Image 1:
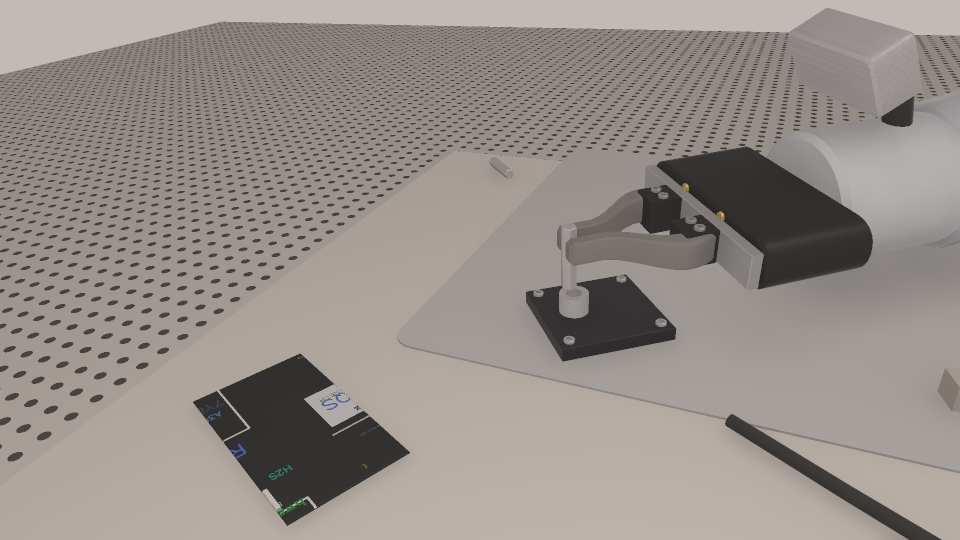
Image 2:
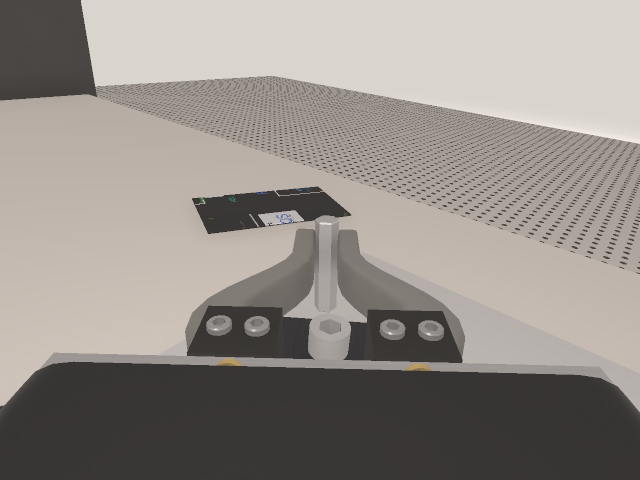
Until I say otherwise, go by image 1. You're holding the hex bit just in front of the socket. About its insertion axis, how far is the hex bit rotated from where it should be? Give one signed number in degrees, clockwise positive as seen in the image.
-22°
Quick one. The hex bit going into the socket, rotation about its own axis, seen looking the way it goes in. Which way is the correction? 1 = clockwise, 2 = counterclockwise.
1
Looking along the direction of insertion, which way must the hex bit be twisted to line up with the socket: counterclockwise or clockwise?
clockwise
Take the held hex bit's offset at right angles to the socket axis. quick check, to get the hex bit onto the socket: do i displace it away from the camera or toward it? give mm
away from the camera, 3.6 mm
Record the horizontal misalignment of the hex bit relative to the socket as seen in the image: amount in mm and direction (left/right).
2.7 mm left
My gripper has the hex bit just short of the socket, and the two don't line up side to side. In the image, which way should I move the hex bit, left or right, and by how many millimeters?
Right, 2.7 mm
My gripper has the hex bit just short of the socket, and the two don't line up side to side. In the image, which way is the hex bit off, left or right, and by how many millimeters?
Left, 2.7 mm
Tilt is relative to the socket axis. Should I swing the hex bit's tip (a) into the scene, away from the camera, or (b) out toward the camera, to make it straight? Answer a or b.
b
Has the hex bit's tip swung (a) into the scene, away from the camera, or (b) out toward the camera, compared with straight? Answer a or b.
a
